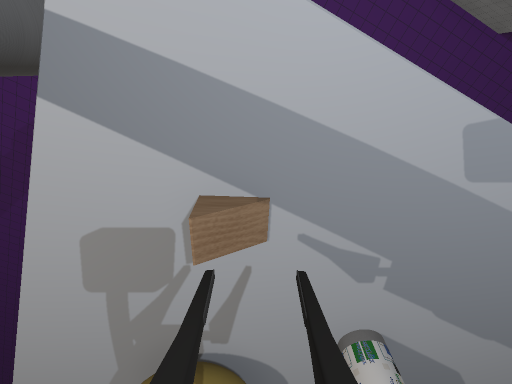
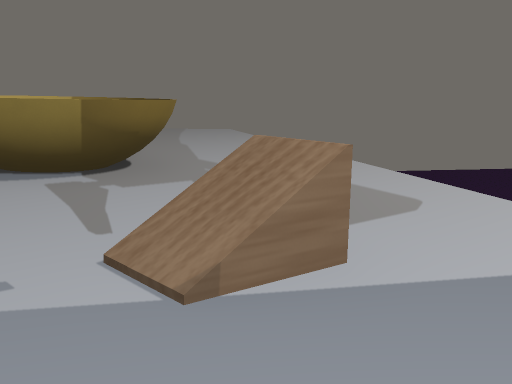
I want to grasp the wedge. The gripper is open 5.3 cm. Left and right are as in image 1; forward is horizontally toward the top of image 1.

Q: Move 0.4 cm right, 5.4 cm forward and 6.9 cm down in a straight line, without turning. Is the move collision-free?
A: Yes
